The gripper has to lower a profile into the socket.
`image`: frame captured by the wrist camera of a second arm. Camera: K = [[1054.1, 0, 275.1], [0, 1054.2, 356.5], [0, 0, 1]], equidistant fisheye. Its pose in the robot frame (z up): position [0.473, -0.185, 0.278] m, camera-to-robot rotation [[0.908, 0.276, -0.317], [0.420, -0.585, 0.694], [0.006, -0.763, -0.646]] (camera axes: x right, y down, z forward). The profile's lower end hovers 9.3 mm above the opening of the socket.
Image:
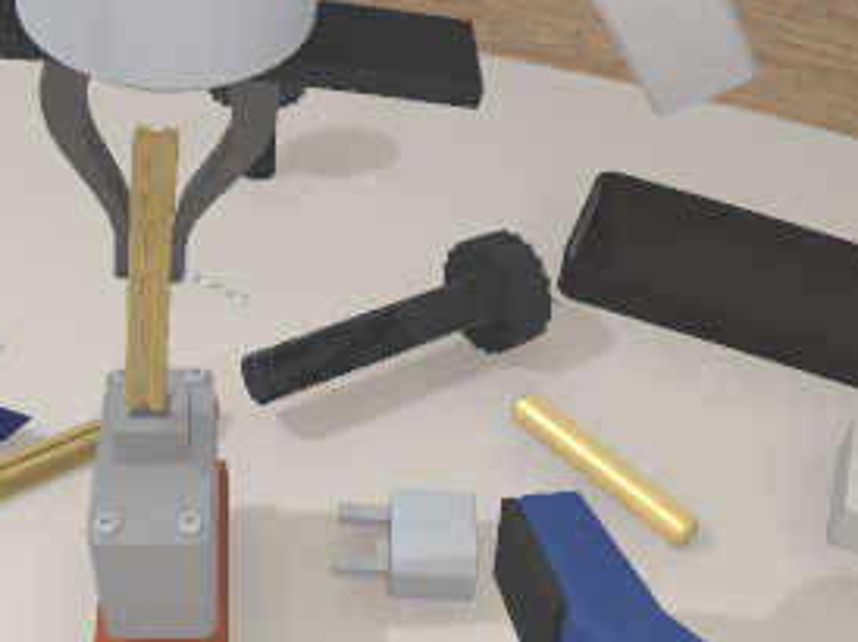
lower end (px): (145, 397)
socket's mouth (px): (150, 403)
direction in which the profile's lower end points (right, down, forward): [-0.10, 0.82, 0.57]
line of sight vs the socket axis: 48 degrees
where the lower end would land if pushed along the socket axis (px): (148, 422)

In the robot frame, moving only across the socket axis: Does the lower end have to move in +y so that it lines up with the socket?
yes

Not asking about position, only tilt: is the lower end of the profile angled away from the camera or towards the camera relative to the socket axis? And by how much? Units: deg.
5 degrees towards

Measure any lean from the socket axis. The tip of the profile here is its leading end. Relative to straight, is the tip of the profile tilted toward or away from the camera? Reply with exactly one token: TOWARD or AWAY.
TOWARD

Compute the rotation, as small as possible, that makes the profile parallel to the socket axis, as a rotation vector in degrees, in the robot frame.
[7, -2, 0]

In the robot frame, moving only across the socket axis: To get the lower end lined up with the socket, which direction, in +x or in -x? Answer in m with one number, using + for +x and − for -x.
-0.003

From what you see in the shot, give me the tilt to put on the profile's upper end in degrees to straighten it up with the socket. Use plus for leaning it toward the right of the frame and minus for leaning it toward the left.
-6°

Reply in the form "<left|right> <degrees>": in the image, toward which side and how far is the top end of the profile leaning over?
right 6

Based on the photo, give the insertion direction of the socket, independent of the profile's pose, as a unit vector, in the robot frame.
[0.00, 0.00, -1.00]

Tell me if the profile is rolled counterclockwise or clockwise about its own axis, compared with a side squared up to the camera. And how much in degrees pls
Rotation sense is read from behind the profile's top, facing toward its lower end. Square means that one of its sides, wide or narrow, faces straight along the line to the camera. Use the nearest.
Can't tell exactly from this view: probably between 9 degrees clockwise and 22 degrees counterclockwise. I'd look again from closer, or from another side.

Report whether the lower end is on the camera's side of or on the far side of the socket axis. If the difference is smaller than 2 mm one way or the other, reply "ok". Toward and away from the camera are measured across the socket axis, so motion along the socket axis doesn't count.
camera's side

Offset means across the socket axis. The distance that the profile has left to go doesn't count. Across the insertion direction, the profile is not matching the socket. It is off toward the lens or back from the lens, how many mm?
Toward the lens, 8 mm.

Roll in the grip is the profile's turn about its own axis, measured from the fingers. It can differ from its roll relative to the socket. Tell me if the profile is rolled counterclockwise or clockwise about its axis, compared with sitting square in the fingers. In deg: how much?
Hard to tell from this view: probably between 7 degrees clockwise and 24 degrees counterclockwise. I'd look again from closer, or from another side.

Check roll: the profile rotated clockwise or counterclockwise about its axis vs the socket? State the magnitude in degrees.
Can't tell exactly from this view: somewhere between 28 degrees clockwise and 2 degrees counterclockwise. A closer look or another angle would help.
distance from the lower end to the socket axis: 0.008 m
